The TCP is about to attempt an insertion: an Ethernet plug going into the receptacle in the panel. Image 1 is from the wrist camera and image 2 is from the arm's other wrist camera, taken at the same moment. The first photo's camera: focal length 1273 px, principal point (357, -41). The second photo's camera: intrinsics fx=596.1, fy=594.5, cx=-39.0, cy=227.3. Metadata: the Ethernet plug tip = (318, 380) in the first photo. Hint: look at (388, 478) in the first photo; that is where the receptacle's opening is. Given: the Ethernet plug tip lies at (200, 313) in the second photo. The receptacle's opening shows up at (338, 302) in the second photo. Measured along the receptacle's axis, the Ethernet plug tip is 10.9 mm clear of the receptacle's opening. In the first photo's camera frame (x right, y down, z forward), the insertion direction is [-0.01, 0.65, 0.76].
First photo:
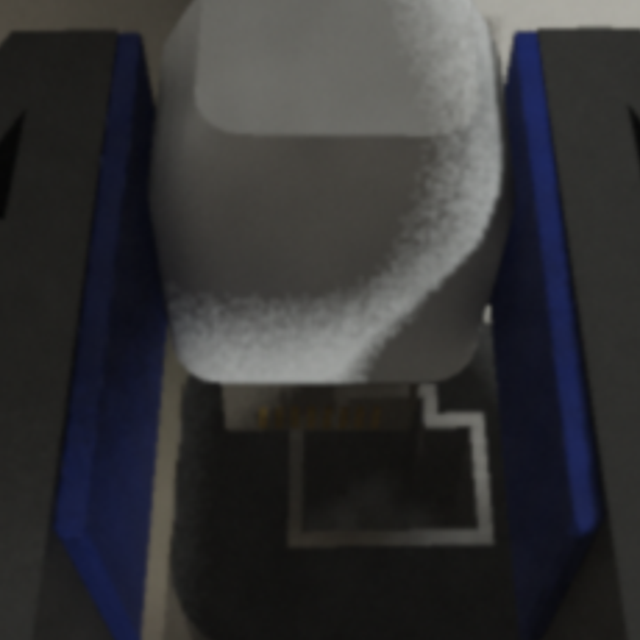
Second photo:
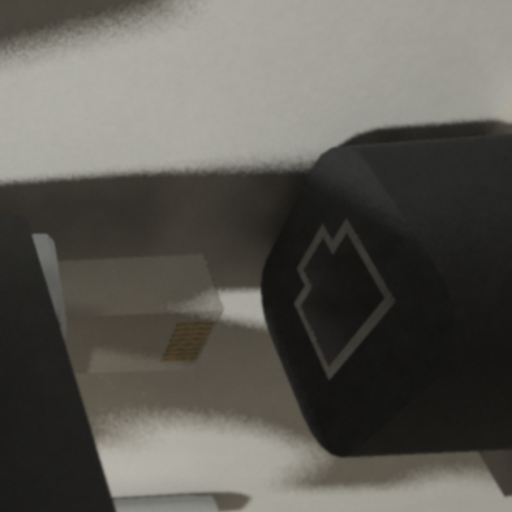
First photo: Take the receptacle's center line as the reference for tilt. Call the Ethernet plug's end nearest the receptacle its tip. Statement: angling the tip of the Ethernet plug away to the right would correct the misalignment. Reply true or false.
true
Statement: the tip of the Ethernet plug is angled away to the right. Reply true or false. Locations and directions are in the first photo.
false
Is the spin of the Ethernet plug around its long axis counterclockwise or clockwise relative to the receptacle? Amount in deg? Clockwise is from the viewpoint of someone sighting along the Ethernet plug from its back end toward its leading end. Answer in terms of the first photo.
0.0°
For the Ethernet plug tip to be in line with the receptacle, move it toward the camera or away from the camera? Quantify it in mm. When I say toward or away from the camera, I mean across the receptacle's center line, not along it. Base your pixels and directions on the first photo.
toward, 2.4 mm
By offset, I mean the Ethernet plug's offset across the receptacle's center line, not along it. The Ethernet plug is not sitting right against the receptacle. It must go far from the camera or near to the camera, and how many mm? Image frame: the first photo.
Near to the camera, by 2.4 mm.
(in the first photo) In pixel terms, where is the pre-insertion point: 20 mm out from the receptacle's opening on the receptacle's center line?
(400, 360)
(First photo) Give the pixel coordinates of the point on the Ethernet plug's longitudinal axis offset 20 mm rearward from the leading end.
(326, 229)
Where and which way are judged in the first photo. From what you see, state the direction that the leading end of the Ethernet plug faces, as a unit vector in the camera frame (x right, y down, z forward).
[-0.04, 0.65, 0.76]
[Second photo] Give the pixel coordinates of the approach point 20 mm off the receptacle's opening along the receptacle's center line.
(121, 315)
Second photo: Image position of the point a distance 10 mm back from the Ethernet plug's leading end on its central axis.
(103, 317)
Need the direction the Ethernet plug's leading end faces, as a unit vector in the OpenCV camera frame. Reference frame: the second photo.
[1.00, -0.05, -0.03]
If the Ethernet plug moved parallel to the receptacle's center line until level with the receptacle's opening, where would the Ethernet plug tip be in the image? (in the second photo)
(308, 306)
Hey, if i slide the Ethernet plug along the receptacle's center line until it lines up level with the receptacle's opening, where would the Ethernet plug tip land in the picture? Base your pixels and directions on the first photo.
(319, 441)
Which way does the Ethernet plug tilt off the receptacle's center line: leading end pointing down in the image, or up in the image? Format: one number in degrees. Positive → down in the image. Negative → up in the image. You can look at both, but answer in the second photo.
0.9
